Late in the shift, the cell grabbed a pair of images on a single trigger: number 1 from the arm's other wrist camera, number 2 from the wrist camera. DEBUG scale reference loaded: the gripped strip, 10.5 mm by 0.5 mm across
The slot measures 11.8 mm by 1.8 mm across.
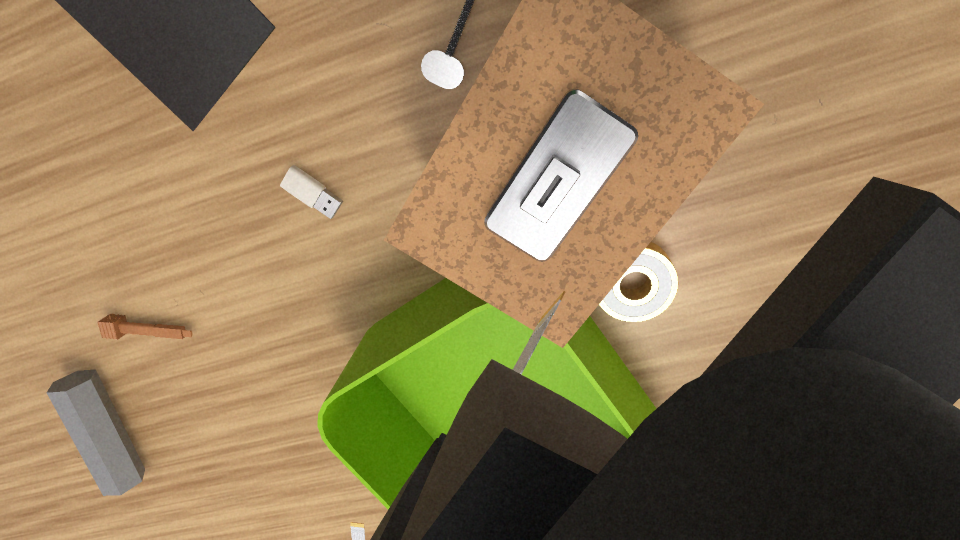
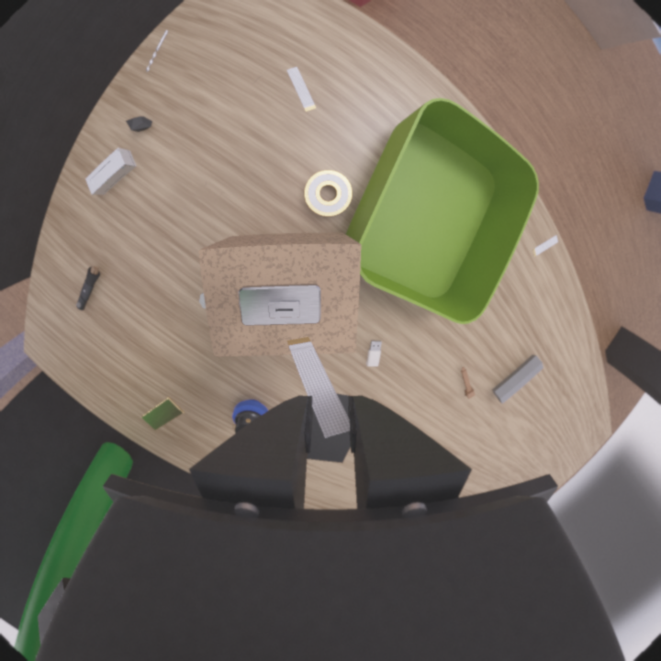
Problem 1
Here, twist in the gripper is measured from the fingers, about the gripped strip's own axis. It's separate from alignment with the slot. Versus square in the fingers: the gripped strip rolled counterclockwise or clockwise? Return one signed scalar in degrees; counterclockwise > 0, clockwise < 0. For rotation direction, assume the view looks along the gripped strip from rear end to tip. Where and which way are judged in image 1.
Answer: -3
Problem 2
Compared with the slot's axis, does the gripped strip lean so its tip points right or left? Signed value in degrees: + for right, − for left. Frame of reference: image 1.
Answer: +17
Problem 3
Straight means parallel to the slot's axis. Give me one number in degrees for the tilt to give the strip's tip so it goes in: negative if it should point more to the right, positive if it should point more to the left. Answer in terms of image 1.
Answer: +17°
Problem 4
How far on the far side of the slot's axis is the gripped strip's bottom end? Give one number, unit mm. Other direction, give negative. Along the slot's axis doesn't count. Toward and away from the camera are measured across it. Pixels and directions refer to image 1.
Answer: +12.9
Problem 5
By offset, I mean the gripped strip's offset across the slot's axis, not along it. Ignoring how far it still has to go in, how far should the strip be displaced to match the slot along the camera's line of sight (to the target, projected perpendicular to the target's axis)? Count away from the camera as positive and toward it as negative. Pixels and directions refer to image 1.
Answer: -12.9 mm
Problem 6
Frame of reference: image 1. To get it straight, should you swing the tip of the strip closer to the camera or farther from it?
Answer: farther
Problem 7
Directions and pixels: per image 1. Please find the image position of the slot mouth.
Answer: [549, 191]
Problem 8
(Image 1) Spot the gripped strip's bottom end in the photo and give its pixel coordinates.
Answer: [553, 304]
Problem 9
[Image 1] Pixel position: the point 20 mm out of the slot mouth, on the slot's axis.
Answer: [550, 208]
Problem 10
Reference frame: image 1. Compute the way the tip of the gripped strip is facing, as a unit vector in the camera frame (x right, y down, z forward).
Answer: [0.39, -0.47, 0.79]
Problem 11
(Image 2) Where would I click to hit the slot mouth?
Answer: [284, 310]
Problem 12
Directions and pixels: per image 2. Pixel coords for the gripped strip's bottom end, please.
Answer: [297, 339]
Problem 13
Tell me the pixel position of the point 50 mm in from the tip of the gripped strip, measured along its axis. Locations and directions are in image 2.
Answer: [335, 423]
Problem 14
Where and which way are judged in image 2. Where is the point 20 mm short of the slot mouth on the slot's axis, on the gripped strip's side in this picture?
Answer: [282, 321]
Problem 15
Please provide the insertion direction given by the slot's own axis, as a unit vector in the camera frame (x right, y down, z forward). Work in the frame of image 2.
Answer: [-0.09, -0.42, 0.90]
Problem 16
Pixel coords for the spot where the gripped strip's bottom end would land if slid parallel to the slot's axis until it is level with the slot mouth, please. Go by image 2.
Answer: [299, 299]
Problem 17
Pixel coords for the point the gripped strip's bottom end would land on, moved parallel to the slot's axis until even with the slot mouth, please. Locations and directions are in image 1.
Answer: [550, 227]
